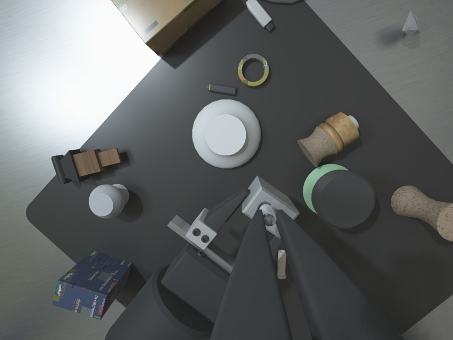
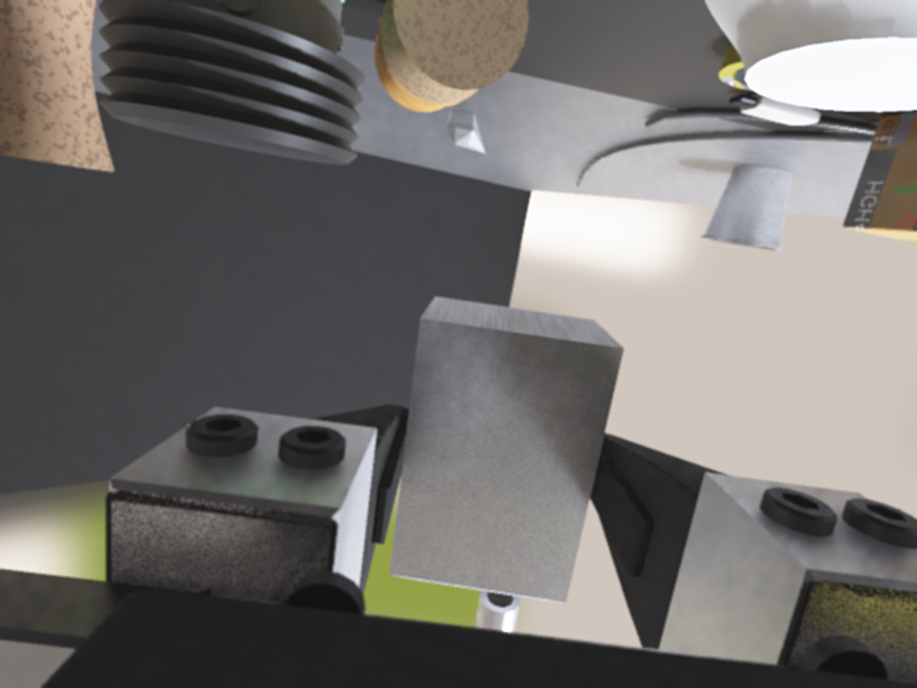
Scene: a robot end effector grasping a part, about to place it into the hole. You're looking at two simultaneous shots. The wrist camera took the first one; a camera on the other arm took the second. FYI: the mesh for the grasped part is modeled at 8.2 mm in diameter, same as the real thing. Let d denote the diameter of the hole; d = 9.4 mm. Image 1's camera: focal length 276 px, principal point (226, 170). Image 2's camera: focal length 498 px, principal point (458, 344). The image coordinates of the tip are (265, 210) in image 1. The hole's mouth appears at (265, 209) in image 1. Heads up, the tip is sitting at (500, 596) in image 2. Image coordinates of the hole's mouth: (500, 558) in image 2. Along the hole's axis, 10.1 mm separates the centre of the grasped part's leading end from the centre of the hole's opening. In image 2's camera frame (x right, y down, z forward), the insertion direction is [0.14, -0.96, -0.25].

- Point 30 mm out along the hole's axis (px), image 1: (269, 223)
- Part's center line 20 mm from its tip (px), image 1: (269, 218)
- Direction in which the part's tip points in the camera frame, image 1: [0.05, -0.09, 1.00]
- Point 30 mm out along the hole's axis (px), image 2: (478, 677)
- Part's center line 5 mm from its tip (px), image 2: (496, 615)
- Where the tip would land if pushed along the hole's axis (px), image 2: (507, 555)
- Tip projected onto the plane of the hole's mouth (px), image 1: (264, 206)
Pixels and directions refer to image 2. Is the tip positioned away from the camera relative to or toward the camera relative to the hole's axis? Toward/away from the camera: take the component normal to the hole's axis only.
Away
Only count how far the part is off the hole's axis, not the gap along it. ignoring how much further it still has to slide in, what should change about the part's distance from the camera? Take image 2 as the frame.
make it closer
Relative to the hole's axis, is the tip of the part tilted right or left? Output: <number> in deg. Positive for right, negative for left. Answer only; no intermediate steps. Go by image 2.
-1
